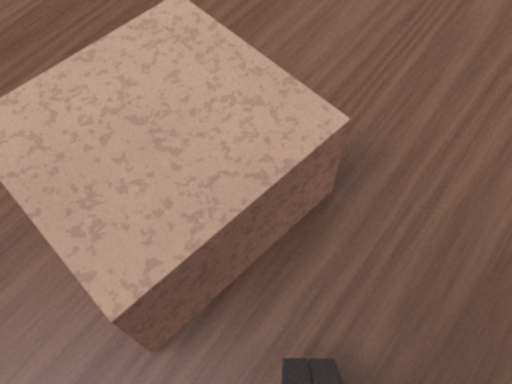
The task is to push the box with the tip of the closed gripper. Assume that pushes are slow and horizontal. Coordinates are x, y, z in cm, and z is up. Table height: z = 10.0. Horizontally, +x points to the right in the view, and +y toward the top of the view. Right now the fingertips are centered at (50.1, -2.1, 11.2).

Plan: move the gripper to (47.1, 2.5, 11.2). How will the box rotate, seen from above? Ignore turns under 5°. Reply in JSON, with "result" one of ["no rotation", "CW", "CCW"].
{"result": "no rotation"}
